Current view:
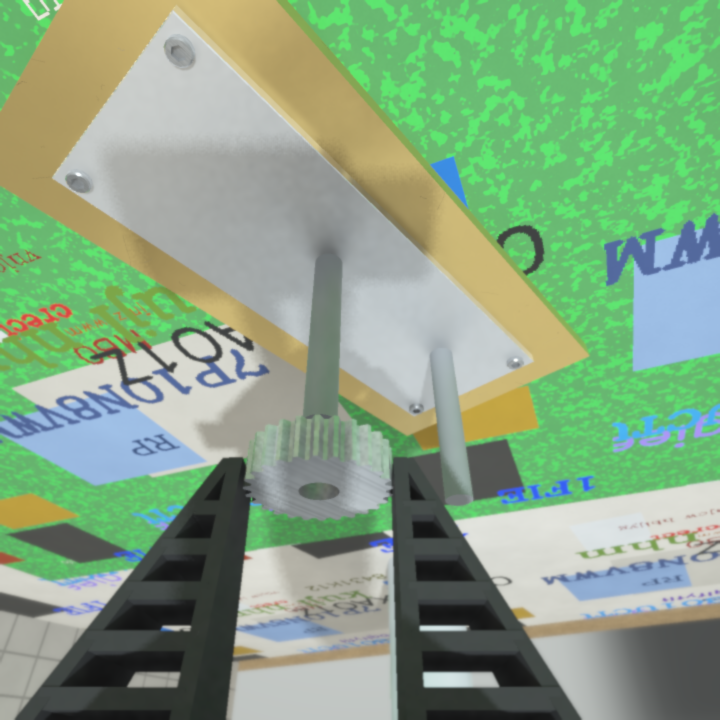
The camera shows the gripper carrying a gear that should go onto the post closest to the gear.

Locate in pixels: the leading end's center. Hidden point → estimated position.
[320, 453]
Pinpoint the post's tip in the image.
[319, 423]
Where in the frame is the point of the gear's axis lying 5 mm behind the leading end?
[319, 472]
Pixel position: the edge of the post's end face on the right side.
[337, 424]
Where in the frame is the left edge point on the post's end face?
[302, 422]
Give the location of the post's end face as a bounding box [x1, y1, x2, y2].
[302, 414, 337, 432]
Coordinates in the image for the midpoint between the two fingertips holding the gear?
[320, 470]
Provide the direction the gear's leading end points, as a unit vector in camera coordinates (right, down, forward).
[-0.02, -0.78, 0.63]
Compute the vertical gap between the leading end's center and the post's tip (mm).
10.0 mm
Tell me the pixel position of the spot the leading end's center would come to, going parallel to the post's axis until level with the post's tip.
[322, 417]
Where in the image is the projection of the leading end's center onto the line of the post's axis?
[317, 459]
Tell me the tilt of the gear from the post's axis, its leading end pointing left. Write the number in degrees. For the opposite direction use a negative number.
1
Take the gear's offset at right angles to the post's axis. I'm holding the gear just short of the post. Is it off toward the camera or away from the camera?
It's off toward the camera.
